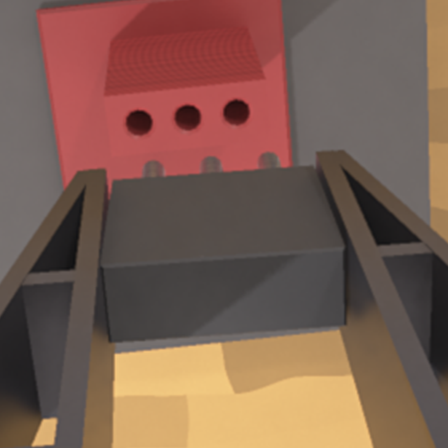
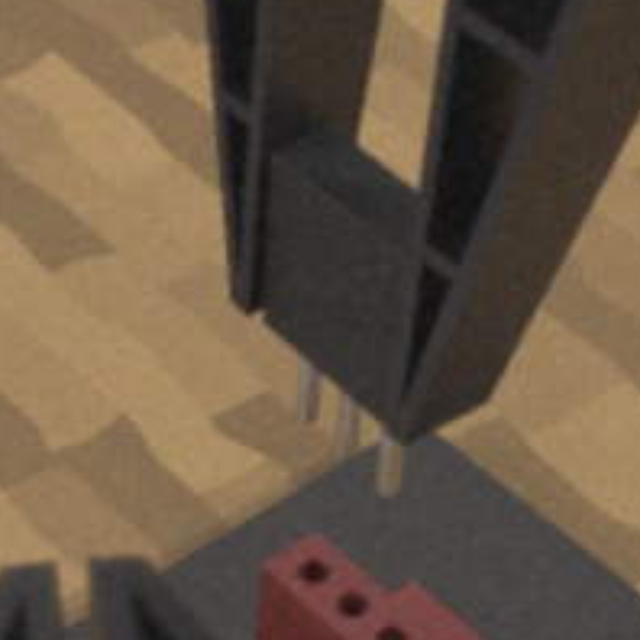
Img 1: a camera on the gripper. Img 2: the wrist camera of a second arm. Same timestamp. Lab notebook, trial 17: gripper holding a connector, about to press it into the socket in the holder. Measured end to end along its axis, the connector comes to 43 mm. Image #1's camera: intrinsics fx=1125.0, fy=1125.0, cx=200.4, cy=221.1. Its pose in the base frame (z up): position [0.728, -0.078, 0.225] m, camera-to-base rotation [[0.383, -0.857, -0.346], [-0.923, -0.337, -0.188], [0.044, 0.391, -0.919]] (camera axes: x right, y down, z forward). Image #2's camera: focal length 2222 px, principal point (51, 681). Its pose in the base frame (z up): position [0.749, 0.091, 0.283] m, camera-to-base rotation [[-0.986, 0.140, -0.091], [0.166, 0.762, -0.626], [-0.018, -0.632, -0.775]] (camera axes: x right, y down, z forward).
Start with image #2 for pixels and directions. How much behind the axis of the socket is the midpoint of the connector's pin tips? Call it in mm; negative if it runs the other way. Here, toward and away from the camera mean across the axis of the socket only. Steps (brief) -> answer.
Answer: Image #2: tip at (346, 450), socket at (351, 602)
Image #1: tip at (210, 166), socket at (188, 118)
Let g be the gap along the axis, d the offset away from image #2's camera, and s the offset to the right in image #2
s ≈ -3.2 mm
In image #2 it looks 19.4 mm out along the axis: 0.66 g + 0.75 d + 0.01 s = 19.4
In image #1 it looks 2.4 mm across the axis (right is positive): 0.67 d - 0.74 s = 2.4
Solving: g = 29.4 mm, d = 0.0 mm
=> 0.0
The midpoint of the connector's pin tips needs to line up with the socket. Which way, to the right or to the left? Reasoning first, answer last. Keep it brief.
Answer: Tip at (346, 450), socket at (351, 602)
Gap along the axis ≈ 29.2 mm
Pushed straight in, it lands at (328, 599)
Its miss has a component of 23.3 px to the left
Scale that way ≈ 7.23 px/mm
Offset = 23.3 / 7.23 = 3.2 mm
=> right
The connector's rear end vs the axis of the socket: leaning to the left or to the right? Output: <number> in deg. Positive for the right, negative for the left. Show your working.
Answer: Tip at (346, 450)
30 mm back along its center line: (363, 276)
If it were straight, that would be at (367, 270)
The difference has a component of 3.6 px to the left
At about 8.49 px/mm, that's 3.6 / 8.49 = 0.4 mm
Its rear end leans asin(0.4 / 30) = 1° that way, so its tip points to the right
=> -1
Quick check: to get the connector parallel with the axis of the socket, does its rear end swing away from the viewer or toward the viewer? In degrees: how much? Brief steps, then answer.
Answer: If it were straight, the connector would be seen about 45° from end-on
It's seen about 43° from end-on
Its rear end leans 45 - 43 = 2° toward the viewer, so its tip points away from the viewer
=> 2 degrees away
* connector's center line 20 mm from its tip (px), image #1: (216, 218)
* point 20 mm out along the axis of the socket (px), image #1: (192, 160)
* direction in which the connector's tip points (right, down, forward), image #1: [-0.03, -0.36, 0.93]
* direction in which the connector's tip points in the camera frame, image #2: [0.04, 0.61, 0.79]
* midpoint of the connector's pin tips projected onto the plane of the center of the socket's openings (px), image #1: (201, 104)
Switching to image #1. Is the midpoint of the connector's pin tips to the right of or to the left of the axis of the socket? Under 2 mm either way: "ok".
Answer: right
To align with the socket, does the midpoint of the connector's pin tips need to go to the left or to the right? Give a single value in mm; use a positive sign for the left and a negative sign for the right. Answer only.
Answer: 2.5
